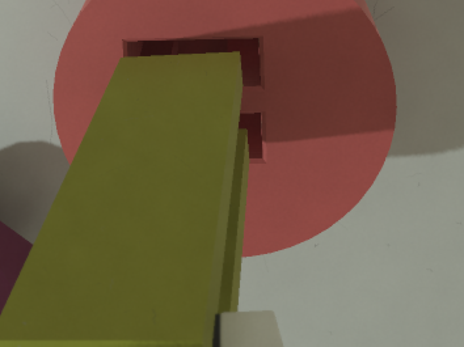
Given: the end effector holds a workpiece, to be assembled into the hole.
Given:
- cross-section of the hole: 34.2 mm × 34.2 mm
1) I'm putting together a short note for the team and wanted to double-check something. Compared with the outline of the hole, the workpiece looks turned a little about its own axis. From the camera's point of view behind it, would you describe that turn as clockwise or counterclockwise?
Counterclockwise
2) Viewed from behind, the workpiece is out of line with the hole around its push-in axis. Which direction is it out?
Counterclockwise
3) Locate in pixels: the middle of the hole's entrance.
(195, 102)
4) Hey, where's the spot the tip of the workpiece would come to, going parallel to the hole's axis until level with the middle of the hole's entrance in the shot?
(187, 97)
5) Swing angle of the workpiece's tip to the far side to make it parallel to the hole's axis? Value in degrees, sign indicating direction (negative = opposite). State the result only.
+0.6
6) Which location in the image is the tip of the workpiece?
(185, 109)
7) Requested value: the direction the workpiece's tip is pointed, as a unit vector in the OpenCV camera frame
[0.13, -0.28, 0.95]
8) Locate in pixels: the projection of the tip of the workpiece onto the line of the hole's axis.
(194, 114)
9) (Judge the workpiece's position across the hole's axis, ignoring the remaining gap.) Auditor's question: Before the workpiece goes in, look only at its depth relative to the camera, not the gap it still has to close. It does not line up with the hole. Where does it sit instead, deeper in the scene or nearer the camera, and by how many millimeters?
Nearer the camera, 1.0 mm
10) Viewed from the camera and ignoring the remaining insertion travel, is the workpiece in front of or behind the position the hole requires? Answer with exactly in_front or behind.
in_front
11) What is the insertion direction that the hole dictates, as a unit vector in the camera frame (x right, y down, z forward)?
[0.08, -0.28, 0.96]
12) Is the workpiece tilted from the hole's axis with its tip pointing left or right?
Right
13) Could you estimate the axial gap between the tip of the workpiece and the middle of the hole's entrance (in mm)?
7.2 mm
